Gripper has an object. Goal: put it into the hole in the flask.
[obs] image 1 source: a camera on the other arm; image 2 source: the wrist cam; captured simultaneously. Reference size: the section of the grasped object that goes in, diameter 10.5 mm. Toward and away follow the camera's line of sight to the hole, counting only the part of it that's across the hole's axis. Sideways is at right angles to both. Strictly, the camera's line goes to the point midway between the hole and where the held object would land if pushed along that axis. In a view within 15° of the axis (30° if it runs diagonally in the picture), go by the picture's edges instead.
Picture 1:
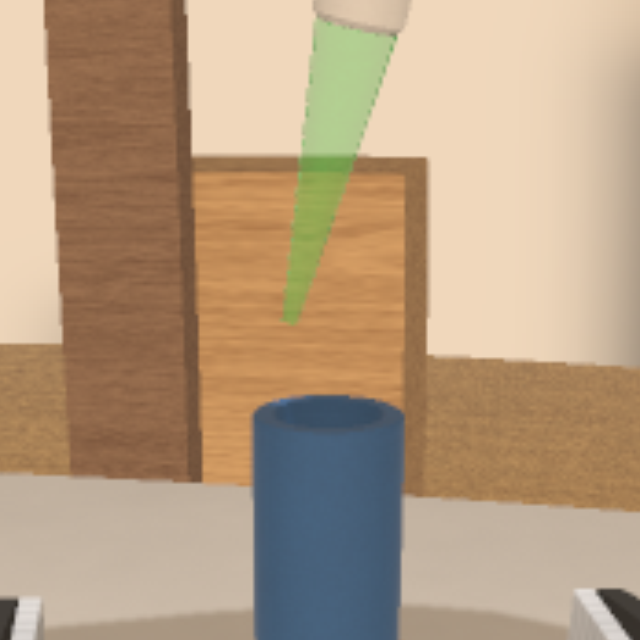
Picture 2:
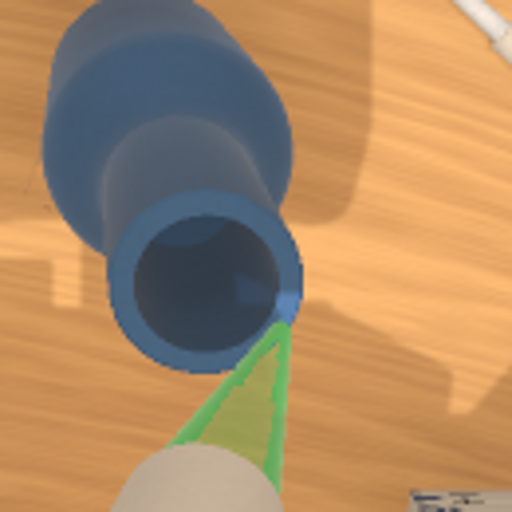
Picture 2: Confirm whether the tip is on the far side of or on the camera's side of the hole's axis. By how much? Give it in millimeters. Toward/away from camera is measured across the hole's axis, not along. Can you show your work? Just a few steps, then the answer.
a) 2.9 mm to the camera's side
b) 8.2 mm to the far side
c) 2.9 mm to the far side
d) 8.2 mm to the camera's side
Picture 2: tip at (281, 331), hole at (206, 285)
Picture 1: tip at (289, 321), hole at (328, 412)
Let g be the gap along the axis, d the offset away from picture 2's camera, and s the offset to the right in picture 2
s ≈ 5.6 mm
In picture 2 it looks 6.2 mm out along the axis: 0.32 g + 0.95 d - 0.06 s = 6.2
In picture 1 it looks 12.3 mm out along the axis: 0.97 g + 0.26 d + 0.03 s = 12.3
Solving: g = 11.7 mm, d = 2.9 mm
Final answer: c
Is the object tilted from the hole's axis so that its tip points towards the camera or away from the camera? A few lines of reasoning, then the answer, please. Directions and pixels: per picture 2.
Tip at (281, 331)
30 mm back along its center line: (230, 453)
If it were straight, that would be at (332, 463)
The difference has a component of 34.3 px towards the camera
At about 11.63 px/mm, that's 34.3 / 11.63 = 2.9 mm
Its tail end leans asin(2.9 / 30) = 6° that way, so its tip points away from the camera
Final answer: away
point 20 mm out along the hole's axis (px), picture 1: (327, 265)
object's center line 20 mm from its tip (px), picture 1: (321, 181)
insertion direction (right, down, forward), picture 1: [0.04, 0.92, 0.38]
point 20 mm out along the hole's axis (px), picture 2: (225, 351)
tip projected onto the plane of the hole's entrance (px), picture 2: (266, 294)
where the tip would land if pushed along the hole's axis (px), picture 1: (290, 405)
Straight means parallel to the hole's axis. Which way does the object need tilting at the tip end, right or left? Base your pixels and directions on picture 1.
Right
